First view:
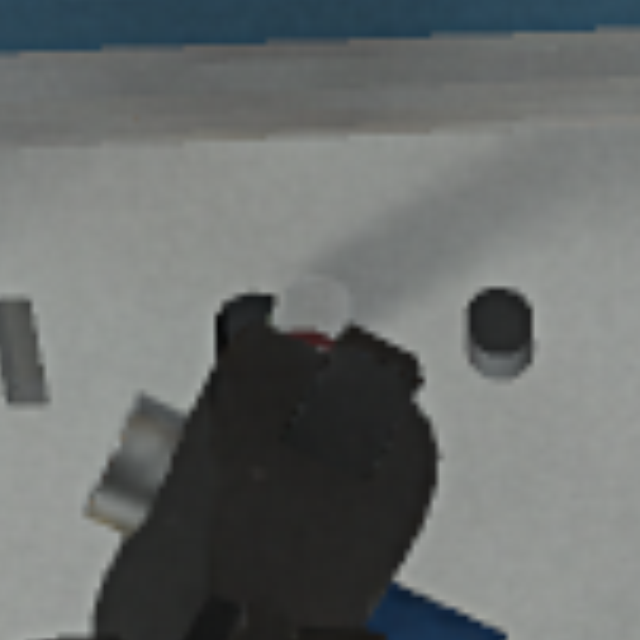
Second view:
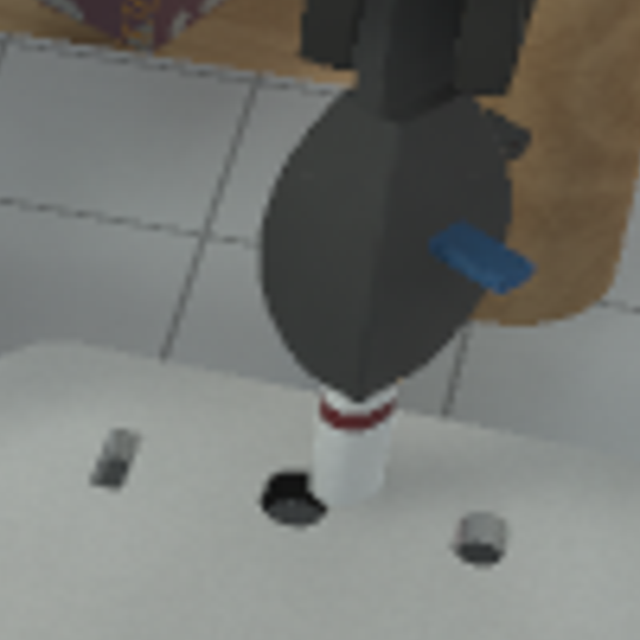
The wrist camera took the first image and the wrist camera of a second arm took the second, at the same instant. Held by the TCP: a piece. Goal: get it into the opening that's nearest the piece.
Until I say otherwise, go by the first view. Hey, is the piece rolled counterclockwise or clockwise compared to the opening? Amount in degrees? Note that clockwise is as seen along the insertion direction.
Clockwise, 31 degrees
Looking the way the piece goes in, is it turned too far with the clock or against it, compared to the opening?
With it
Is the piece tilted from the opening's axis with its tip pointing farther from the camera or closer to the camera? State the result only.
Farther
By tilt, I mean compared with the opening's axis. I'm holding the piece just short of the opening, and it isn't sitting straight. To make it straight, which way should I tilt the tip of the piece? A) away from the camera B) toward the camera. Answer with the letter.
B
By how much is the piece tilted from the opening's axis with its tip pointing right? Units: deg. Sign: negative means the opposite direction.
+1
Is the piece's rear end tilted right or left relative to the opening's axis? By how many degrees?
Left, 1 degree
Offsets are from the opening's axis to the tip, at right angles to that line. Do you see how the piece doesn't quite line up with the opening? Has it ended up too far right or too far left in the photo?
It's ended up too far right.
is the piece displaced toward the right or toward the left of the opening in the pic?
toward the right
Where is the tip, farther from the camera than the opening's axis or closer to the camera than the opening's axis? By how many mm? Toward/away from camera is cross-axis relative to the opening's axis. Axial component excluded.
Closer, 3 mm
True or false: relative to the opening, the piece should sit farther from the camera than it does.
True
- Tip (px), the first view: [311, 319]
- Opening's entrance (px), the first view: [258, 344]
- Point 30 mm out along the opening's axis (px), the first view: [189, 637]
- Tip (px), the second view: [345, 484]
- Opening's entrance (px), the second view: [296, 498]
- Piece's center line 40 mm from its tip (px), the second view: [410, 63]
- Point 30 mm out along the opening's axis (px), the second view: [335, 200]
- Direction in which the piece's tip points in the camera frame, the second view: [0.04, 0.76, 0.65]
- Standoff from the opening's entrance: 1 mm
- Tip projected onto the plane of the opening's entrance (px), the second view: [344, 492]
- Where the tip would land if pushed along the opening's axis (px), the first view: [312, 313]
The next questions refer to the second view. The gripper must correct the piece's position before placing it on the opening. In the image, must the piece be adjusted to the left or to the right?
To the left
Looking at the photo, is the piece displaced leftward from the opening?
No
